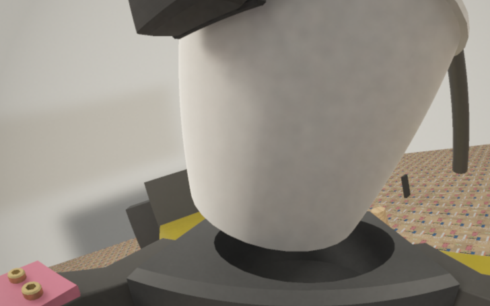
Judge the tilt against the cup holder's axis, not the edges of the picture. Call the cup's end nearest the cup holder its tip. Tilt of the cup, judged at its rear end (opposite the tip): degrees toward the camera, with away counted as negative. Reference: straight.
17.5°

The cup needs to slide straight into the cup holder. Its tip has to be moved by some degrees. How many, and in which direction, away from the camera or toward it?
17.5 degrees, toward the camera.

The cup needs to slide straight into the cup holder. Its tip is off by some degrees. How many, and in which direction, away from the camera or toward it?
17.5 degrees, away from the camera.

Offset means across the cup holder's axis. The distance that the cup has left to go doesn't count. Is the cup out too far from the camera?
Yes

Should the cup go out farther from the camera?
No

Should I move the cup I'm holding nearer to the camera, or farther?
I should move it nearer.

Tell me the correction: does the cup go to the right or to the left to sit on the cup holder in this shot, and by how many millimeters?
To the right, 7.9 millimeters

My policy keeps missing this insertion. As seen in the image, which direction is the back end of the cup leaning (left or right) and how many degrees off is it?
Right, 12.3 degrees
